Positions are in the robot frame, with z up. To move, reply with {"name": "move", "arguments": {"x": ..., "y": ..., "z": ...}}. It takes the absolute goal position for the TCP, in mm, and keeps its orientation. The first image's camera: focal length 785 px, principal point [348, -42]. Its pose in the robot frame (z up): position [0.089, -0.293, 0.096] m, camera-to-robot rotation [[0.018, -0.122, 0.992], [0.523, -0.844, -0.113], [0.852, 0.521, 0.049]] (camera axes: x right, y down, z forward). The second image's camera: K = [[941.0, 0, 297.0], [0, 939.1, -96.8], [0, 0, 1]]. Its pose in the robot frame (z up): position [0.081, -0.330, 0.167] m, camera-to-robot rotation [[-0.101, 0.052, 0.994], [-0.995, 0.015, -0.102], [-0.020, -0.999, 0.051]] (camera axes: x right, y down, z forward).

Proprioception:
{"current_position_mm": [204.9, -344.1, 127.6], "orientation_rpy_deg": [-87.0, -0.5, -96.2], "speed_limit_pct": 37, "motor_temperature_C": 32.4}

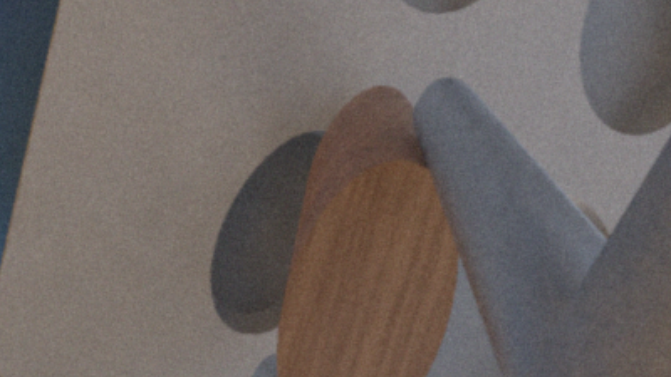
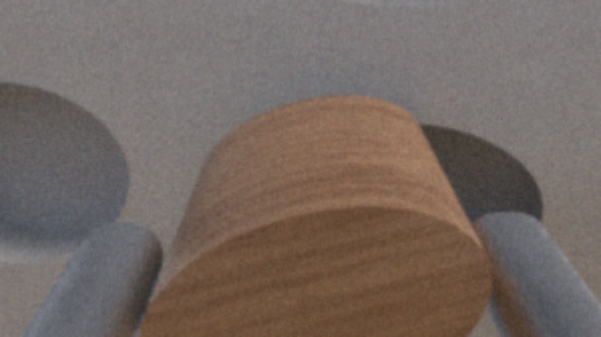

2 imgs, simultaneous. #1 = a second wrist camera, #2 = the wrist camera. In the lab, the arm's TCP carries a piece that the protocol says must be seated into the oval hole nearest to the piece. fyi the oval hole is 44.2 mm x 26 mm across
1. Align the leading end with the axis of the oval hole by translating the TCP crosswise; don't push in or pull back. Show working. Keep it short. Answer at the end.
Now at [204.9, -344.1, 127.6]
Move by [-6.6, -14.8, -7.2]
x: 204.9 - 6.6 = 198.3
y: -344.1 - 14.8 = -358.9
z: 127.6 - 7.2 = 120.4
Final answer: {"name": "move", "arguments": {"x": 198.3, "y": -358.9, "z": 120.4}}
